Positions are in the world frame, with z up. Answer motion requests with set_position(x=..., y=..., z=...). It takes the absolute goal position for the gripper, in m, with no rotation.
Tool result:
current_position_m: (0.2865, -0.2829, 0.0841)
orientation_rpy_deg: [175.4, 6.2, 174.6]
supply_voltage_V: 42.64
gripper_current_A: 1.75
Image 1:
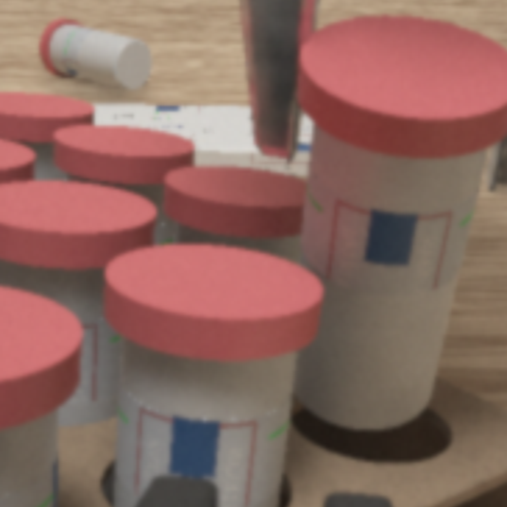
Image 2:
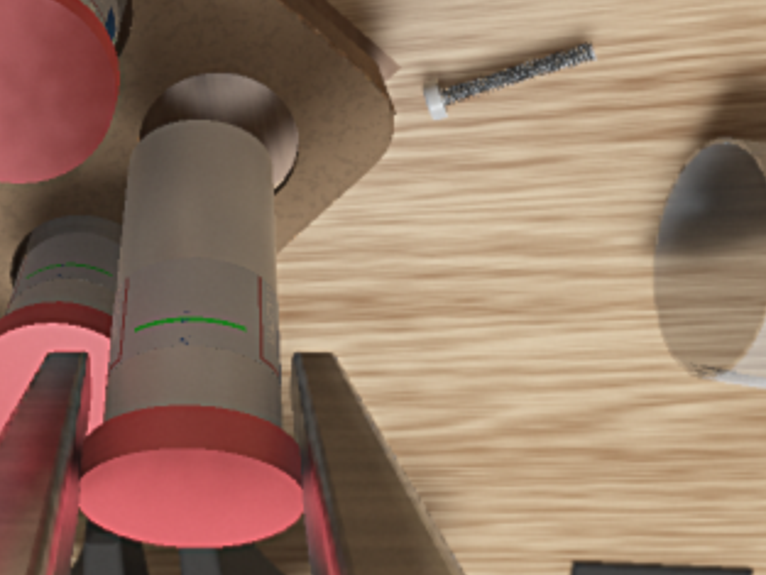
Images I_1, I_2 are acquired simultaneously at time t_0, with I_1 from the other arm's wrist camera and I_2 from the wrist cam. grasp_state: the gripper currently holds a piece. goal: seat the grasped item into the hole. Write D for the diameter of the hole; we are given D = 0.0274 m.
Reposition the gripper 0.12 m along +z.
set_position(x=0.2865, y=-0.2829, z=0.2041)

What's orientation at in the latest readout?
[175.4, 6.2, 174.6]
